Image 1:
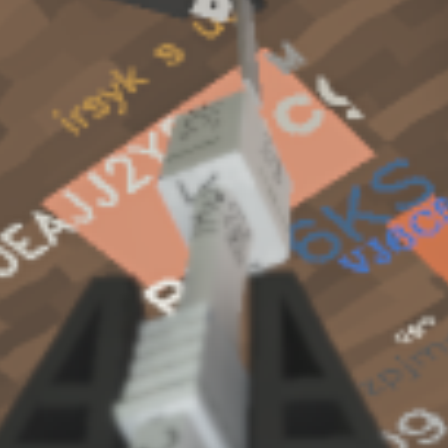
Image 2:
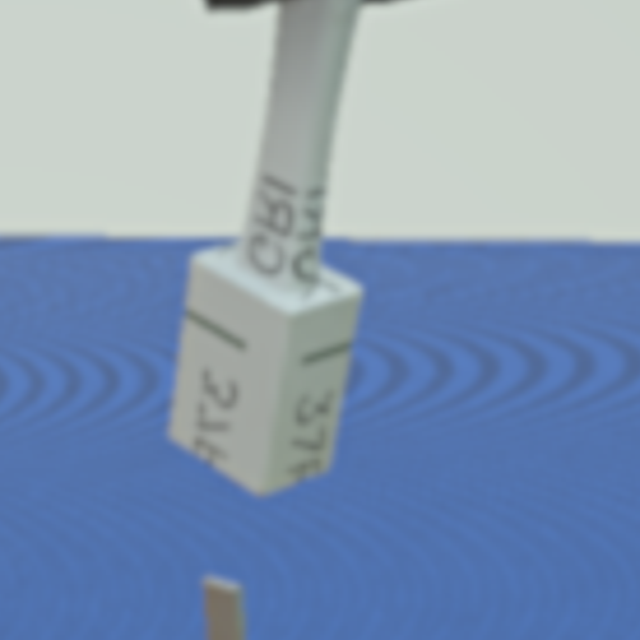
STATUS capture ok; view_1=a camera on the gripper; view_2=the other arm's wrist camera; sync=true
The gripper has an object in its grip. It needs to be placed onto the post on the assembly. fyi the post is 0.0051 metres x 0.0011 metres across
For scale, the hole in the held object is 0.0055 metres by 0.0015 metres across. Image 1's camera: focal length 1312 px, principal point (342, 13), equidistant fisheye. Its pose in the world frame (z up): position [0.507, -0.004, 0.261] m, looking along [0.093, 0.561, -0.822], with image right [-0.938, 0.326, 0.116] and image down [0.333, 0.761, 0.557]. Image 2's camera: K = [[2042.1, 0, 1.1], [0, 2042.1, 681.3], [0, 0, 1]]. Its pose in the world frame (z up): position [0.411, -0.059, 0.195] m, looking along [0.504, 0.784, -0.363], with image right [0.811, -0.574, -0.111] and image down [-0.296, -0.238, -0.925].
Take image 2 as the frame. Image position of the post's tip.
(222, 583)

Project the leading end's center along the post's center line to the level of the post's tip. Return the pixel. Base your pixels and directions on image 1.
(228, 82)

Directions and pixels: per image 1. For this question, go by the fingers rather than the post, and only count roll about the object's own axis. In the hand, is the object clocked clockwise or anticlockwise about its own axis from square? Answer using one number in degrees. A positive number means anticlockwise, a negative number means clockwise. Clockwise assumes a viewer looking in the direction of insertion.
20

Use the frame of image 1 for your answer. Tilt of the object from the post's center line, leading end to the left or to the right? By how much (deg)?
5 degrees right

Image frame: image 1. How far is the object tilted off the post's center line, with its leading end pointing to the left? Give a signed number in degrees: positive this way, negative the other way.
-5

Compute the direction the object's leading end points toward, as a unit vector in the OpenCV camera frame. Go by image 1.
[-0.02, -0.28, 0.96]

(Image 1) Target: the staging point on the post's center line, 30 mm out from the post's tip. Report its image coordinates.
(268, 255)

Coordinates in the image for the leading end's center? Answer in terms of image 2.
(248, 454)

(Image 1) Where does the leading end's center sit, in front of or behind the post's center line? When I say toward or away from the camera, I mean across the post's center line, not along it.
in front

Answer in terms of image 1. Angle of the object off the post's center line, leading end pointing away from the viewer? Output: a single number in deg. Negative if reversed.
18

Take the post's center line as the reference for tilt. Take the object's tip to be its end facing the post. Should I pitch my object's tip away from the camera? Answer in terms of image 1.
No.

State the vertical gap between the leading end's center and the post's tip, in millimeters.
13.7

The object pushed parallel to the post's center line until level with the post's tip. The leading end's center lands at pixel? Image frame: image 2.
(257, 583)

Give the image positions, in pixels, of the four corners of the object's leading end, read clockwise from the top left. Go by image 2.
(165, 437), (237, 411), (332, 471), (260, 499)

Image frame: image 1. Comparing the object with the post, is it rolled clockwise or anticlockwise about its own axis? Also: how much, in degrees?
2 degrees anticlockwise

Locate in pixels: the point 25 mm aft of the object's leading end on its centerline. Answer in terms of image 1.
(219, 243)

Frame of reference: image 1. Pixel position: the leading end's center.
(233, 150)

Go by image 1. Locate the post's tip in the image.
(252, 94)

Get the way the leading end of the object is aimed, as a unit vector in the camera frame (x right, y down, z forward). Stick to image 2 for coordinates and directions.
[-0.06, 0.80, 0.60]

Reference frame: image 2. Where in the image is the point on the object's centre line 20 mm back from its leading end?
(277, 269)

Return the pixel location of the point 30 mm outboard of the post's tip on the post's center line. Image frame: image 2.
(200, 293)

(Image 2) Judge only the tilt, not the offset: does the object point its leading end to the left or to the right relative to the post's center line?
left

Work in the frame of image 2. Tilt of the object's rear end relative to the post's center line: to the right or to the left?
right
